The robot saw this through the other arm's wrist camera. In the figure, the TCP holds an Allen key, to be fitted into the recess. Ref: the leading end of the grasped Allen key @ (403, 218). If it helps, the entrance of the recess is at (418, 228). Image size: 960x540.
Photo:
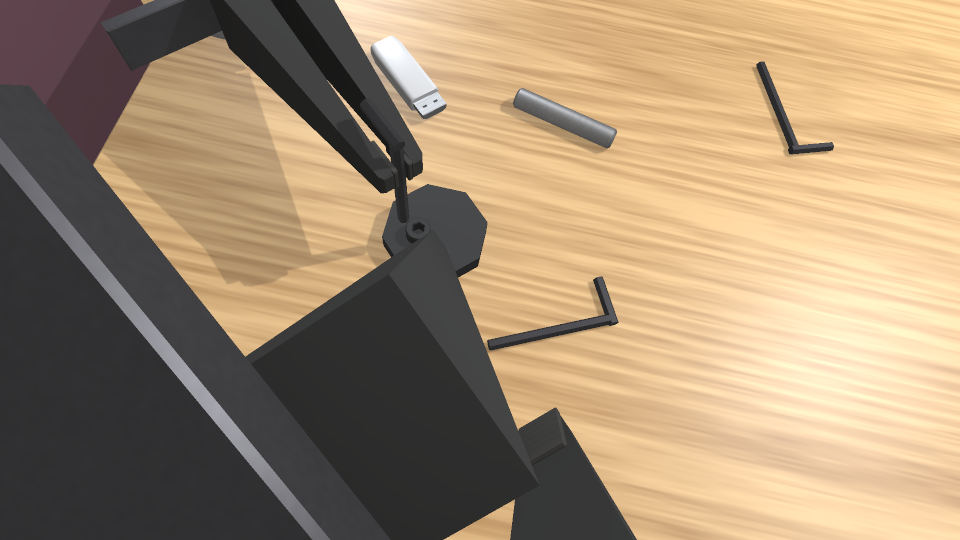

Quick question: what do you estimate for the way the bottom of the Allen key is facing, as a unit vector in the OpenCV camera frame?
[-0.06, 0.40, 0.91]

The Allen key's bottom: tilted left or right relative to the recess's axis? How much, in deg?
0°

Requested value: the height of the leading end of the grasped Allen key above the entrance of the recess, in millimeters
7 mm

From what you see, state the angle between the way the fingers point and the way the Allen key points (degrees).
90°

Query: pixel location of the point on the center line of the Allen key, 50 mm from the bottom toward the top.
(396, 151)

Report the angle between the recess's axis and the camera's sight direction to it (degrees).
28°

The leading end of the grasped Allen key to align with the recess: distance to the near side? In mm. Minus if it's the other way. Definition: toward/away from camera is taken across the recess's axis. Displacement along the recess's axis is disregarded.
1

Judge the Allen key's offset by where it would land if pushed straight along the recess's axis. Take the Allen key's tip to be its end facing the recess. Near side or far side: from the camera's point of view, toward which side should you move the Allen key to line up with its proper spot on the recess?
Near side

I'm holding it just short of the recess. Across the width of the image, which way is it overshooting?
To the left.

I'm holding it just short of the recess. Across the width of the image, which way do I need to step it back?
To the right.

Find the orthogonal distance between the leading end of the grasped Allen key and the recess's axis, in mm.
6 mm
